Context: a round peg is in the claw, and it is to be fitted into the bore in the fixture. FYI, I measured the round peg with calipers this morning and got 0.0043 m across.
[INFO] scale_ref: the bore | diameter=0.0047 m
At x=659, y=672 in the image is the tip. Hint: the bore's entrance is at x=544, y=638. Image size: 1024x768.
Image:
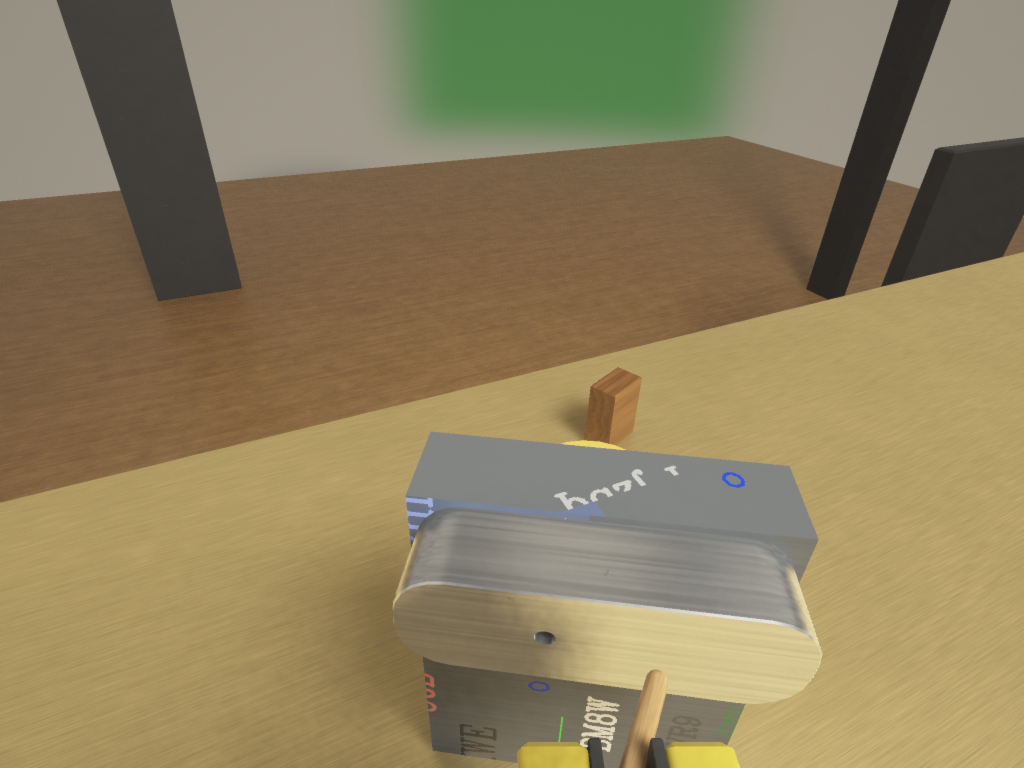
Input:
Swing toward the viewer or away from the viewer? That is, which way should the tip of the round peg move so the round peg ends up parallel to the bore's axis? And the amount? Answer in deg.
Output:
toward, 5 degrees
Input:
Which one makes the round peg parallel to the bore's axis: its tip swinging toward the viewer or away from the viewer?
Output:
toward
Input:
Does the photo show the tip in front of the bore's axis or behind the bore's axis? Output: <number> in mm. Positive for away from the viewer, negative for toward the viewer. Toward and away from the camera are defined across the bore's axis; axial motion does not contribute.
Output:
-4.6
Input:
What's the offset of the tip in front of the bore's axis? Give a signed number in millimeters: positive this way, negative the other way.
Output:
4.6
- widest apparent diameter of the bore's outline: 22 px
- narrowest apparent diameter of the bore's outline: 13 px
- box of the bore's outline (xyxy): [533, 631, 555, 644]
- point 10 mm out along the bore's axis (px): x=540, y=682
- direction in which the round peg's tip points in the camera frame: [0.42, -0.45, 0.79]
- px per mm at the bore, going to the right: 4.6
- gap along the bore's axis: 8.9 mm
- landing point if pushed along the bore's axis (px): x=655, y=631
